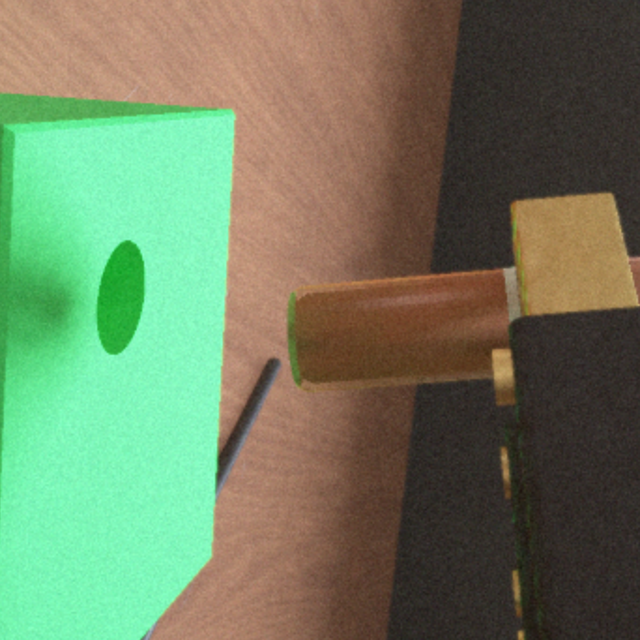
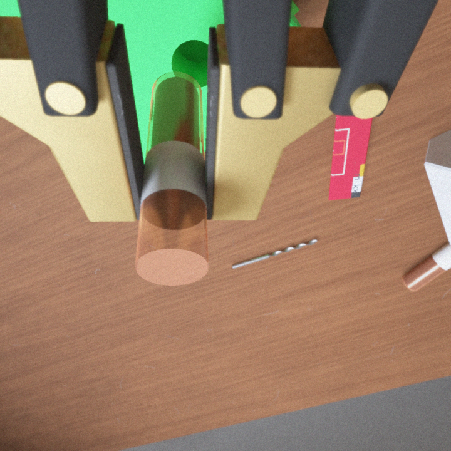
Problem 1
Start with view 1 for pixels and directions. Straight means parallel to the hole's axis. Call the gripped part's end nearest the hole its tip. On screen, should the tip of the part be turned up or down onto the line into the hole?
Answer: up
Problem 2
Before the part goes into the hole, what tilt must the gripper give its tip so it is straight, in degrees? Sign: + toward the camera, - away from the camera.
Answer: -5°
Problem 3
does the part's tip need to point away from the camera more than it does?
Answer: yes
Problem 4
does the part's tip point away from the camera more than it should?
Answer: no
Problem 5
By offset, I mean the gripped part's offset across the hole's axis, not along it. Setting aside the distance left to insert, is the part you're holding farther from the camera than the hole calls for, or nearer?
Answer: Farther
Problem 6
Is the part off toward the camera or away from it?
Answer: away
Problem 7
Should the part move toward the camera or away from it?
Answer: toward
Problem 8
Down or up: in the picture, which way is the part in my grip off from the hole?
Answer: down
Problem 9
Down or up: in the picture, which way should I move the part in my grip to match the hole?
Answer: up
